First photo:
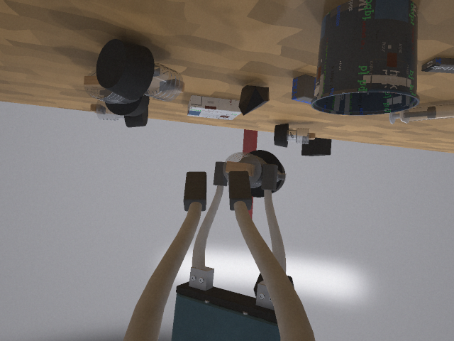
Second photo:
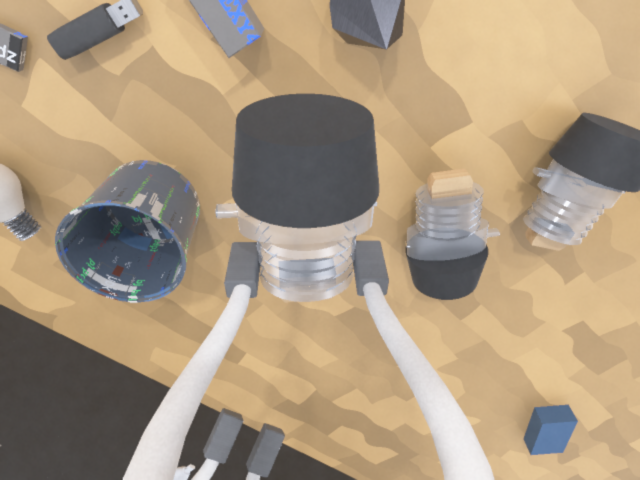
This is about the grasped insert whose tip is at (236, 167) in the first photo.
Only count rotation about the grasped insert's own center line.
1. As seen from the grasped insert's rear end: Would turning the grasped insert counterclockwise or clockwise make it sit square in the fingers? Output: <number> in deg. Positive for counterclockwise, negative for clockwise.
-4
